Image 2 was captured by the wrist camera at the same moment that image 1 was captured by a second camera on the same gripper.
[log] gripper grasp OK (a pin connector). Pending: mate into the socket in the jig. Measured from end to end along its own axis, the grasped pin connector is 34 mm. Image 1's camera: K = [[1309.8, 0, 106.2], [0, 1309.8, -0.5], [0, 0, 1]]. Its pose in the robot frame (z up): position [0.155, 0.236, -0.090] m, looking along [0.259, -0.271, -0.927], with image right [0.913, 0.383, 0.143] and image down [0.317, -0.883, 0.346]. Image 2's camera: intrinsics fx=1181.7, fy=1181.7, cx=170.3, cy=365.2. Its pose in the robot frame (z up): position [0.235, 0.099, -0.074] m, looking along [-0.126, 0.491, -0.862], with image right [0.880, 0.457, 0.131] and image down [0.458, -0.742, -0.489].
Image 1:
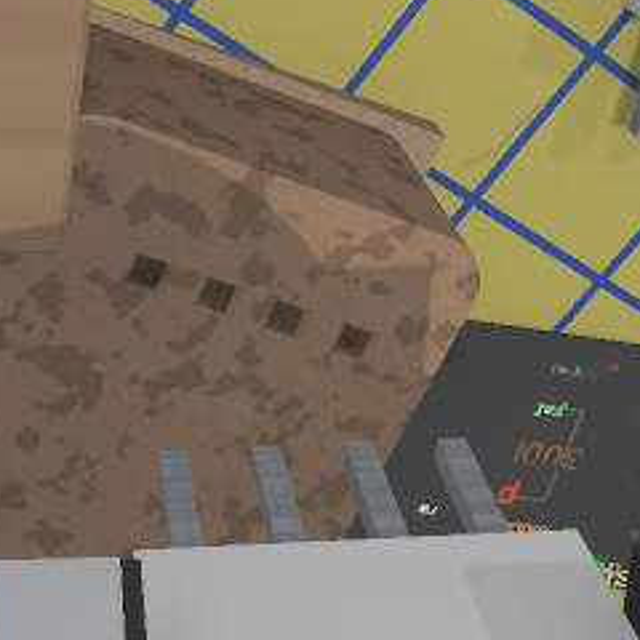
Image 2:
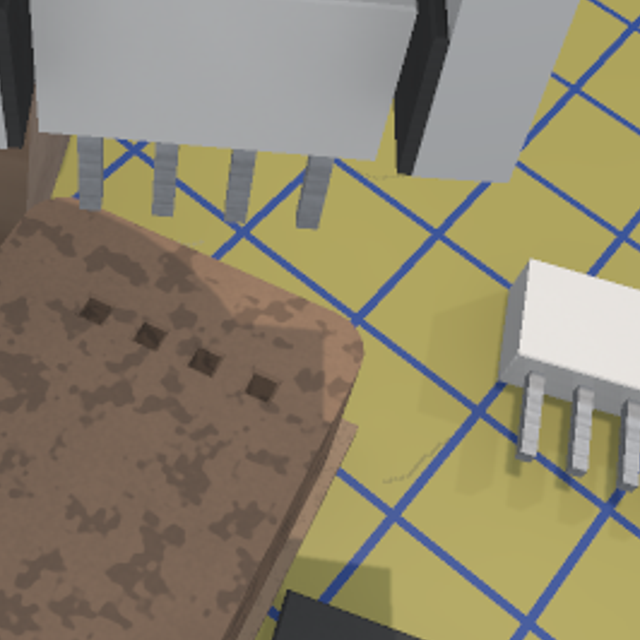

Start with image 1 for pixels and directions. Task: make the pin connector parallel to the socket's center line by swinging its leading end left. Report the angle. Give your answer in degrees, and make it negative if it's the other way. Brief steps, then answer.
Leading end at (312, 456)
10 mm back along its center line: (338, 538)
If it were straight, that would be at (339, 538)
The difference has a component of 1.1 px left
At about 12.74 px/mm, that's 1.1 / 12.74 = 0.1 mm
Its rear end leans asin(0.1 / 10) = 1° that way, so its leading end points right
Answer: 1
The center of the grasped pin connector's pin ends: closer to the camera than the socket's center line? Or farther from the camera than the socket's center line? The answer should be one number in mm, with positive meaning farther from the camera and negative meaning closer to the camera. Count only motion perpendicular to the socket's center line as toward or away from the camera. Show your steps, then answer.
Image 1: leading end at (312, 456), socket at (251, 310)
Image 2: leading end at (199, 211), socket at (177, 346)
Let g be the gap along the axis, d the offset away from image 1's camera, and s the offset to the right in image 1
s ≈ 1.2 mm
In image 1 it looks 13.1 mm out along the axis: 0.55 g + 0.84 d - 0.01 s = 13.1
In image 2 it looks 15.2 mm out along the axis: 0.54 g - 0.8 d + 0.27 s = 15.2
Solving: g = 25.7 mm, d = -1.2 mm
Answer: -1.2
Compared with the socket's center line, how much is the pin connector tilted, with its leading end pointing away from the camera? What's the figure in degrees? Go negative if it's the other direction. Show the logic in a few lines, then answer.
If it were straight, the pin connector would be seen about 40° from end-on
It's seen about 39° from end-on
Its rear end leans 40 - 39 = 1° closer to the camera, so its leading end points farther from the camera
Answer: 1
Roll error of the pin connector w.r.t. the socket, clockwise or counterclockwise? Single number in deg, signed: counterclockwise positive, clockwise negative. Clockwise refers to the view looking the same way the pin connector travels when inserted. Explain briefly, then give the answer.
Across its leading end, its midline runs from (158, 463) to (463, 449)
Matched to the socket, that would run from (171, 411) to (447, 499)
So it's rolled about 23° counterclockwise
Answer: 23
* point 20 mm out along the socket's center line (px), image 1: (289, 430)
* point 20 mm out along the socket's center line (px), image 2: (187, 252)
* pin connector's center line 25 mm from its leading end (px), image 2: (217, 38)
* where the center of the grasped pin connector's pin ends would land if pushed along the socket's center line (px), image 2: (184, 337)
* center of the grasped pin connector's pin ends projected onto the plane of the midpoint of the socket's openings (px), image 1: (259, 297)
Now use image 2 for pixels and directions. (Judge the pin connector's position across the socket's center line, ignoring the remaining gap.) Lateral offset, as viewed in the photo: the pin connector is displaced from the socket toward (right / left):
Right
